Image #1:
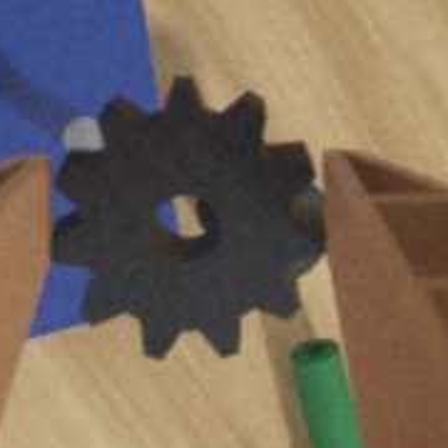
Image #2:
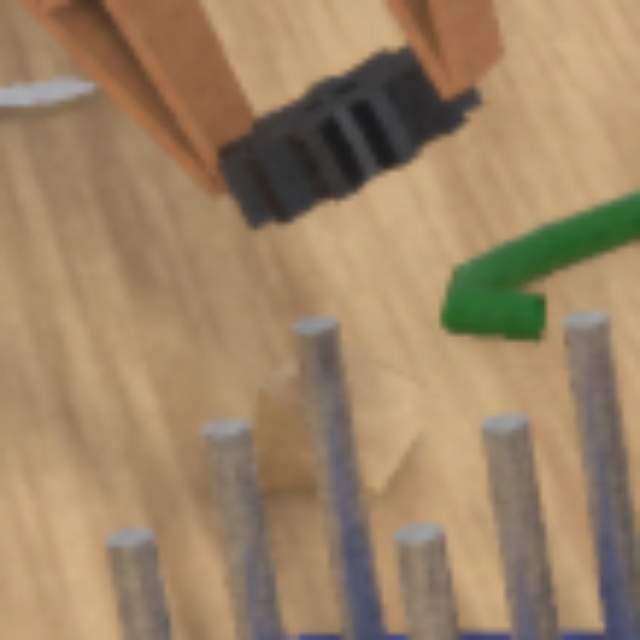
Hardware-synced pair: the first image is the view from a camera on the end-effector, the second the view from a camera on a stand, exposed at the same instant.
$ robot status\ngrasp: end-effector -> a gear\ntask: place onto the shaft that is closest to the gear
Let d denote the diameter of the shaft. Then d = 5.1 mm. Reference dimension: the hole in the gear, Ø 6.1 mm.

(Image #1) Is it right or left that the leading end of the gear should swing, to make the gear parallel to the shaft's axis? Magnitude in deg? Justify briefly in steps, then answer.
Leading end at (188, 205)
10 mm back along its center line: (185, 239)
If it were straight, that would be at (226, 231)
The difference has a component of 38.3 px left
At about 10.63 px/mm, that's 38.3 / 10.63 = 3.6 mm
Its tail end leans asin(3.6 / 10) = 21° that way, so its leading end points right
Final answer: 21° left
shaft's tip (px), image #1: (84, 137)
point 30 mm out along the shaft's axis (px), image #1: (159, 188)
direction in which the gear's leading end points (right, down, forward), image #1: [0.01, -0.13, 0.99]
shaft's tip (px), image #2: (418, 533)
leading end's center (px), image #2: (365, 163)
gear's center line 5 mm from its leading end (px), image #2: (340, 117)
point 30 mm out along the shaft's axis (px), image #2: (374, 241)
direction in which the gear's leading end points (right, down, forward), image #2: [0.45, 0.81, 0.38]
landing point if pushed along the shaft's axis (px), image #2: (422, 533)
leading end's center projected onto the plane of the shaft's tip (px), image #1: (87, 137)
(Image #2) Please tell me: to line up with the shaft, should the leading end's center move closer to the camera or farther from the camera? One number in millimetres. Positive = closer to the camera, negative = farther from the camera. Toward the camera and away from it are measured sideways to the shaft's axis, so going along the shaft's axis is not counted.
-0.2
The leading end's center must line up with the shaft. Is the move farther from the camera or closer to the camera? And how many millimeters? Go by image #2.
0.2 mm farther
